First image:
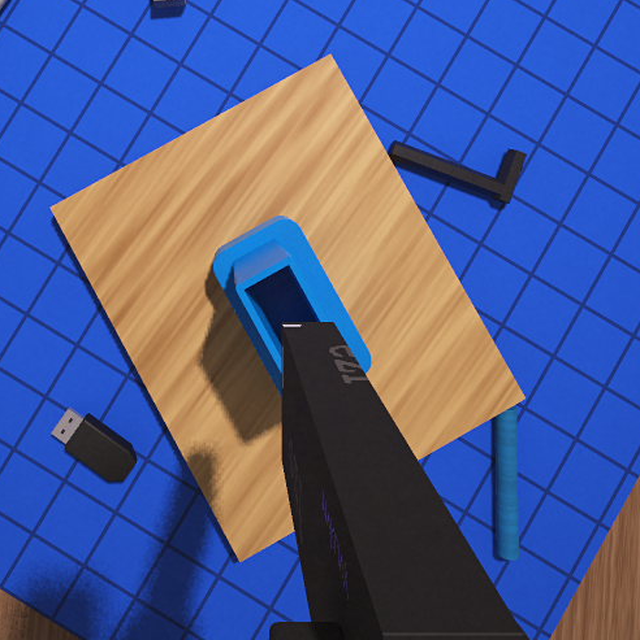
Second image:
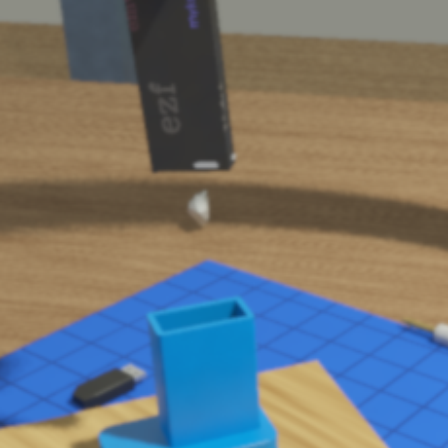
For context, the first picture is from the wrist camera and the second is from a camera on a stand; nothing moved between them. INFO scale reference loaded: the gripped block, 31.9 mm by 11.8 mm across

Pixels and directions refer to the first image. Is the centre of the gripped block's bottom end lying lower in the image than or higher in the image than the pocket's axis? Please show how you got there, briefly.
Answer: Tip at (307, 391), pocket at (293, 326)
Gap along the axis ≈ 65.5 mm
Pushed straight in, it lands at (279, 321)
Its miss has a component of 4.4 px toward the top of the picture
Scale that way ≈ 3.02 px/mm
Offset = 4.4 / 3.02 = 1.5 mm
So: Higher

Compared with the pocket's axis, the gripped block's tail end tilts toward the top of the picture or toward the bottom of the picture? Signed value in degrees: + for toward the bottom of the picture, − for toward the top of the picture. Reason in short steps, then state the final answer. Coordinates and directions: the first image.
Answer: Tip at (307, 391)
50 mm back along its center line: (354, 531)
If it were straight, that would be at (356, 512)
The difference has a component of 18.8 px toward the bottom of the picture
At about 7.03 px/mm, that's 18.8 / 7.03 = 2.7 mm
Its tail end leans asin(2.7 / 50) = 3° that way, so its tip points toward the top of the picture
So: +3

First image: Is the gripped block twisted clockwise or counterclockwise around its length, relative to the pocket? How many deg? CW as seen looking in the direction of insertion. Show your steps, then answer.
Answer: Across its tip, its midline runs from (281, 391) to (333, 391)
Matched to the pocket, that would run from (285, 403) to (330, 378)
So it's rolled about 29° clockwise
So: Clockwise, 29°
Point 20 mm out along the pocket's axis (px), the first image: (301, 342)
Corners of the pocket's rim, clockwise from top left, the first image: (243, 289), (288, 264), (343, 363), (298, 388)
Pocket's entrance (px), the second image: (200, 315)
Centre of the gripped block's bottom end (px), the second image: (194, 167)
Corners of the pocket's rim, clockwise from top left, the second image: (152, 315), (235, 299), (248, 315), (162, 332)
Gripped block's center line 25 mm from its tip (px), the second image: (185, 106)
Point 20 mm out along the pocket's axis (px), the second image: (196, 273)
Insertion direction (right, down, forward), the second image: [-0.01, 0.88, 0.48]
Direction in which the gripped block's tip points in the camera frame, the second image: [0.04, 0.88, 0.47]
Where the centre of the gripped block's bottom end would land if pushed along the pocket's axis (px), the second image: (206, 310)
